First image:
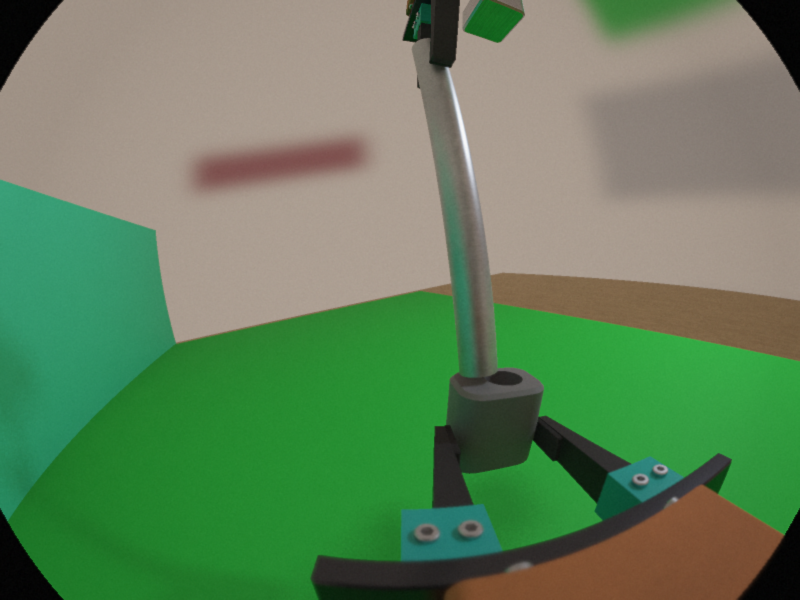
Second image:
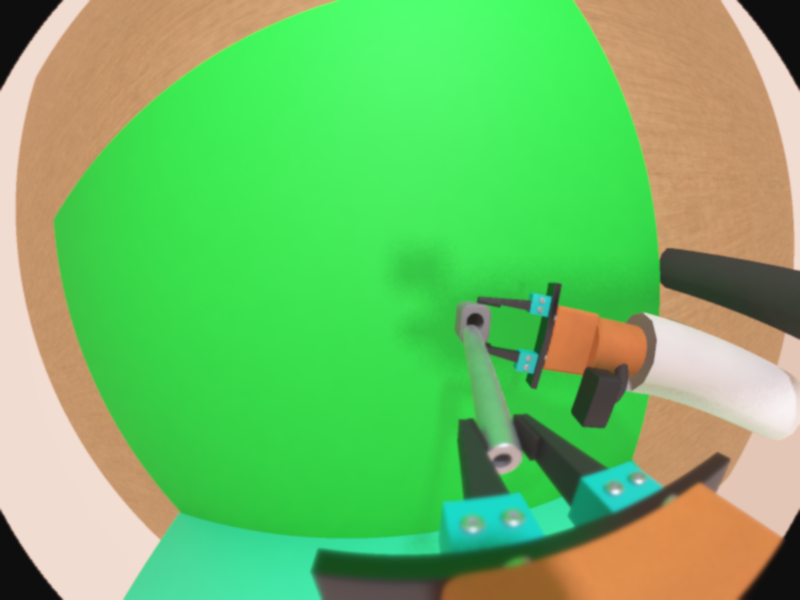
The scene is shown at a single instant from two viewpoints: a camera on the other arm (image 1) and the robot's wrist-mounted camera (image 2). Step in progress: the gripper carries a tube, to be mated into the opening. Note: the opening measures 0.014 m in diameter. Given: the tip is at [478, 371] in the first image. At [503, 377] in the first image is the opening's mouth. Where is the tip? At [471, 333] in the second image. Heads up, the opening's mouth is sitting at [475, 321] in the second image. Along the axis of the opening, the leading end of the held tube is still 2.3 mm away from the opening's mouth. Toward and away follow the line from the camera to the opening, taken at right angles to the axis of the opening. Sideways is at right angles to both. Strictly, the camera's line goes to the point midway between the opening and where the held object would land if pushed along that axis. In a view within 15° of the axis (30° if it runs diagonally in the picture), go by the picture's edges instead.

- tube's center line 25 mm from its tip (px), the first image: [473, 300]
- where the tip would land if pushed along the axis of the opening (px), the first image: [477, 377]

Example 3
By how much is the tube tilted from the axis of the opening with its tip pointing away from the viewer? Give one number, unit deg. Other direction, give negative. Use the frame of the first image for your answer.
-2.0

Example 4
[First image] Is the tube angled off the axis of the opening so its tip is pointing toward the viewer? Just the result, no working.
yes
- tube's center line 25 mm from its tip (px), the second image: [474, 344]
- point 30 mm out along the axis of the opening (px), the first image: [511, 293]
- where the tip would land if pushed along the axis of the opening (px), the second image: [470, 333]
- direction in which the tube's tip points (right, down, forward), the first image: [0.11, 0.99, 0.04]
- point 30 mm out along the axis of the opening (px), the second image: [484, 328]

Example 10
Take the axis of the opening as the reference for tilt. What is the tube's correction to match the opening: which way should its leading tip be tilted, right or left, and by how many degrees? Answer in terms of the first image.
Left, 8.5 degrees

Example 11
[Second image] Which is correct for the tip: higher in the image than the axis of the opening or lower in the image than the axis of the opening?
lower

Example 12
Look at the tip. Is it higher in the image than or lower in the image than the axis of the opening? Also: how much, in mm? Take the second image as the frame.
lower, 8.8 mm
